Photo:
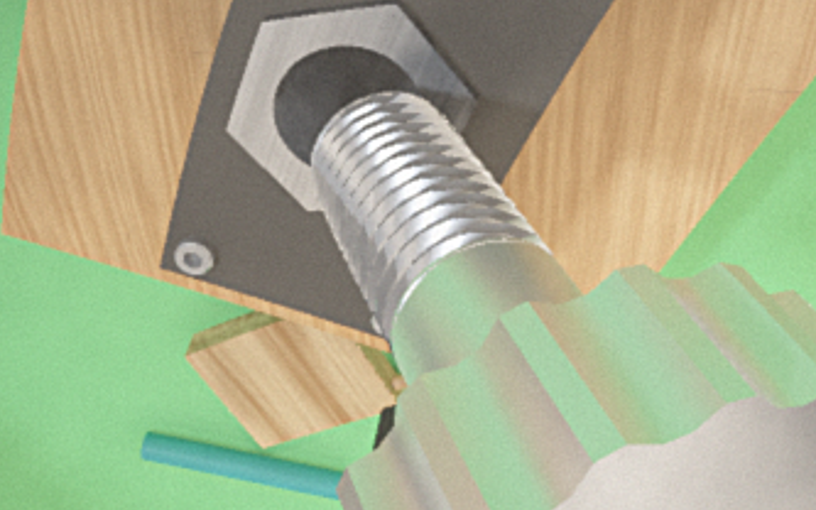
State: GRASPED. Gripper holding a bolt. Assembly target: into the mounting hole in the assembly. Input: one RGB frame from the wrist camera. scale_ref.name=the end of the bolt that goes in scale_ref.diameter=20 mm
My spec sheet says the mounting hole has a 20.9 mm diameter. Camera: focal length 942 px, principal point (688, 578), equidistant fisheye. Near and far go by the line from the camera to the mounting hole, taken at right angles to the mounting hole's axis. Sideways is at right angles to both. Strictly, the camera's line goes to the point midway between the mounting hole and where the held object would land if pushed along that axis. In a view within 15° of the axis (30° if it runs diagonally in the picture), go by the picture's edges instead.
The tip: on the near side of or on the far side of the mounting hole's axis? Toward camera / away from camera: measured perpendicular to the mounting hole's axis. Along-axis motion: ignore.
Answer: far side

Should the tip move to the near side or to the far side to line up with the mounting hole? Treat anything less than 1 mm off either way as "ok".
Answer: near side

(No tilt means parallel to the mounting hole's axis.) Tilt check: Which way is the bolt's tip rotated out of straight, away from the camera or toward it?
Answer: The tip is rotated 14° away from the camera.

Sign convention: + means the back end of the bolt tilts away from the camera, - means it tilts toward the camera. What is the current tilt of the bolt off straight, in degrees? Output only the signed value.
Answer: -14

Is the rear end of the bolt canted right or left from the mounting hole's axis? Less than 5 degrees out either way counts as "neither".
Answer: right

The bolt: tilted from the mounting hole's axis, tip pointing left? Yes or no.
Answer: yes

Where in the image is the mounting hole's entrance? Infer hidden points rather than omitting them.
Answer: (347, 114)

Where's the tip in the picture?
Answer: (380, 156)

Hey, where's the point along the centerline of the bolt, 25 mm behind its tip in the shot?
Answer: (437, 248)

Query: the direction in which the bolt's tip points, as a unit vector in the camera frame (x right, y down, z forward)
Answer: [-0.49, -0.73, 0.48]

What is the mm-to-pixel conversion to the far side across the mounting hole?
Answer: 6.3

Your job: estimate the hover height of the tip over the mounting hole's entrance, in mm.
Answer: 5

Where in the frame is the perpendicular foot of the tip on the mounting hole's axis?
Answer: (339, 131)

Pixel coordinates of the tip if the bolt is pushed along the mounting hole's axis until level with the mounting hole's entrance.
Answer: (387, 138)

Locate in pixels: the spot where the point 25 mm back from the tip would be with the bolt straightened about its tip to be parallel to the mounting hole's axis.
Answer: (343, 273)
